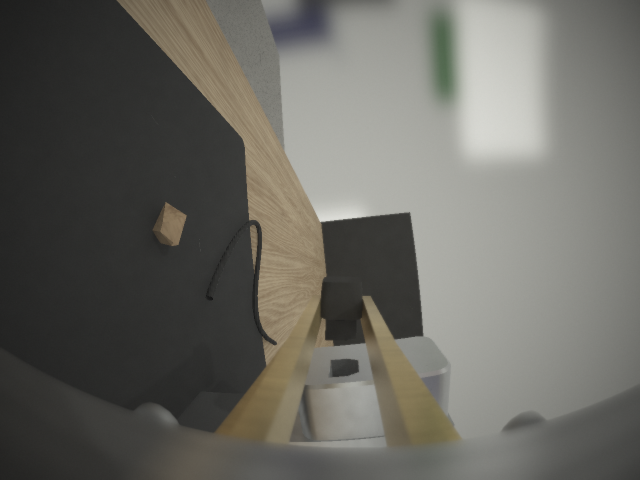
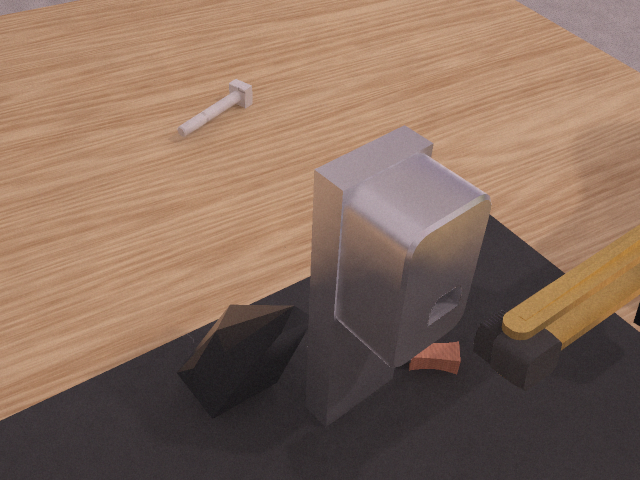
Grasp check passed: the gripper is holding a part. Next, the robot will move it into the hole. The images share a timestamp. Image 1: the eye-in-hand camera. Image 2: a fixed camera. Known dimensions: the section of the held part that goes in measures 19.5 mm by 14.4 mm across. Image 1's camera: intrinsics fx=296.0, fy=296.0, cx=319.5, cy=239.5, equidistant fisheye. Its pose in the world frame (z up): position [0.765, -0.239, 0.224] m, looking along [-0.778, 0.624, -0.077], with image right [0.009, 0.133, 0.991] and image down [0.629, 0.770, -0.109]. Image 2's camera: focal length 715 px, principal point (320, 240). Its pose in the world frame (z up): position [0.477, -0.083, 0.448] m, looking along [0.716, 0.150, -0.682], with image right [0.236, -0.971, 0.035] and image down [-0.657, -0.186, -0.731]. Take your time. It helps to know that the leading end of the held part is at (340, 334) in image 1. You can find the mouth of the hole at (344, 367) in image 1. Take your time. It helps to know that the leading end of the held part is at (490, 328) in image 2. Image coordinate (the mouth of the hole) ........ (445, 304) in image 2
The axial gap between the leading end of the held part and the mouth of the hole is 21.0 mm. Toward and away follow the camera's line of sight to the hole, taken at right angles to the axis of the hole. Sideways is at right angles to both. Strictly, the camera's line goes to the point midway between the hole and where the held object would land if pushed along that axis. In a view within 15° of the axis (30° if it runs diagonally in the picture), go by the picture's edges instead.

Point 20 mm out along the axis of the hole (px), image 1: (340, 333)
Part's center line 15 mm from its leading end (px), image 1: (341, 305)
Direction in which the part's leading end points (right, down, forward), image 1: [-0.01, 1.00, 0.00]
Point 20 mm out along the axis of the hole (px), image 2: (481, 332)
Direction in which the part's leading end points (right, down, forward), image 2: [-0.60, -0.47, 0.65]
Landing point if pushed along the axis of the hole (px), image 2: (452, 299)
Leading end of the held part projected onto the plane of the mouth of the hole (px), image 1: (344, 371)
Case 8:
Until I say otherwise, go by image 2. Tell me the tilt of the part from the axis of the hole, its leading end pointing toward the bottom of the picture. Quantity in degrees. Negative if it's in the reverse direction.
2
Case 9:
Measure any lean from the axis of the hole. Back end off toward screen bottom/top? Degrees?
Toward screen top, 2°
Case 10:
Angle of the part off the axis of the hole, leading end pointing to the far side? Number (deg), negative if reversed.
7
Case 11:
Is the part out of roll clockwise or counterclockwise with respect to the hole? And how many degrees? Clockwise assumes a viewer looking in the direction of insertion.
0°
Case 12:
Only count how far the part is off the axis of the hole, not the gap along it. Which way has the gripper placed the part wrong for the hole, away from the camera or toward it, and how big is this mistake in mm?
Away from the camera, 3 mm.
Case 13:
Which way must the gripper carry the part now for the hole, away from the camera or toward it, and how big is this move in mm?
Toward the camera, 3 mm.
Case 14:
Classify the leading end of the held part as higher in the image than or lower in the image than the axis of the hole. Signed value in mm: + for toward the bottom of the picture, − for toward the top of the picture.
-3
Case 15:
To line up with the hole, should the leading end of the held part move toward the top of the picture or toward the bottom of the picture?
Down
